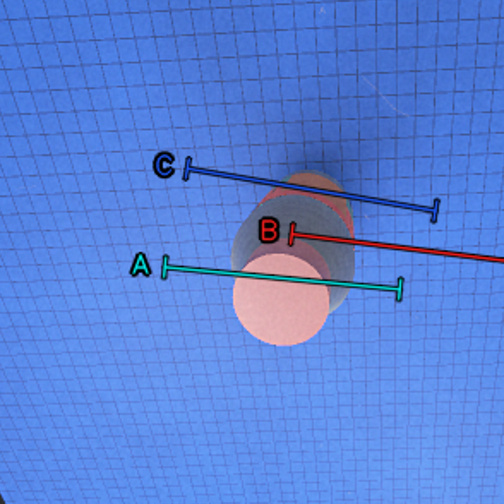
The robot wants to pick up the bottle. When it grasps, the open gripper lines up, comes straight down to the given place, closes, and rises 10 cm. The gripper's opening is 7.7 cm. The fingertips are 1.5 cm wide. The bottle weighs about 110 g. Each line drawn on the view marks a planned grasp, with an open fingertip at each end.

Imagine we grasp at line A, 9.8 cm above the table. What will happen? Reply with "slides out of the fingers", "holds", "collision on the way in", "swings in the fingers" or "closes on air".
holds
